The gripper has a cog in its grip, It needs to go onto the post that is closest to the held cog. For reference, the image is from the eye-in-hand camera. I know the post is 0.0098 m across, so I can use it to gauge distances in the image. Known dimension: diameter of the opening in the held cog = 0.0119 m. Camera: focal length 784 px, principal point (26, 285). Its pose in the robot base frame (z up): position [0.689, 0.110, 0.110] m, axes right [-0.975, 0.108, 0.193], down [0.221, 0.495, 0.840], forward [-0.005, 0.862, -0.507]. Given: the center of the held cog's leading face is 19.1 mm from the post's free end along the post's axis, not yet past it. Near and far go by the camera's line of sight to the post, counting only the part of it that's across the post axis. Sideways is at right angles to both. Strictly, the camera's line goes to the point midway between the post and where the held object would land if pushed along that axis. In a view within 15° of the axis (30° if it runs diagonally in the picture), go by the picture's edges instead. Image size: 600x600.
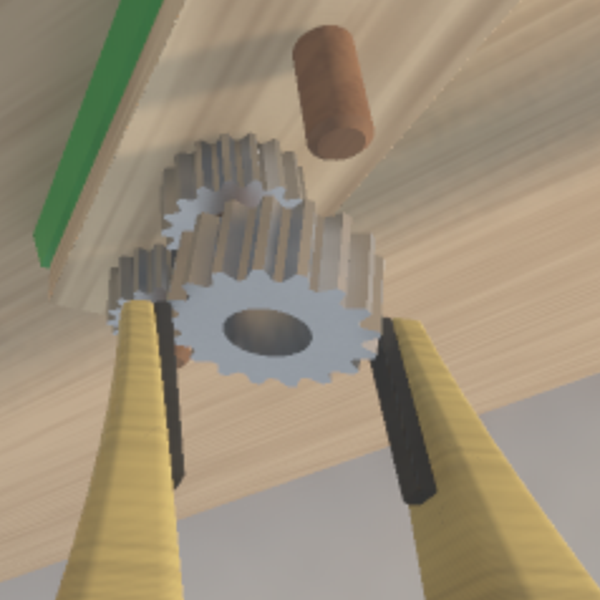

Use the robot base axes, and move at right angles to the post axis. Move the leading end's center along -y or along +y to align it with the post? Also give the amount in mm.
4.7 mm -y
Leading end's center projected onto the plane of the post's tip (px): (264, 166)
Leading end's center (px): (276, 262)

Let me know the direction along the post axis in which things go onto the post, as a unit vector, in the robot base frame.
[-0.27, 0.09, -0.96]
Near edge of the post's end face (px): (339, 128)
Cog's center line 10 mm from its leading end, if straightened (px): (282, 320)
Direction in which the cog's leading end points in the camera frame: [0.27, -0.80, 0.53]

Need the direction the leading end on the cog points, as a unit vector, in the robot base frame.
[-0.45, 0.09, -0.89]

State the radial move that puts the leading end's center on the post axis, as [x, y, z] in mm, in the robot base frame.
[-10.4, -4.7, 2.5]
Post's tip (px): (341, 144)

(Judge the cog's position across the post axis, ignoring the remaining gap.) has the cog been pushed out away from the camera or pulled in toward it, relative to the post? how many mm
pushed out away from the camera, 1.6 mm

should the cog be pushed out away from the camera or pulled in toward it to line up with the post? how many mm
pulled in toward the camera, 1.6 mm
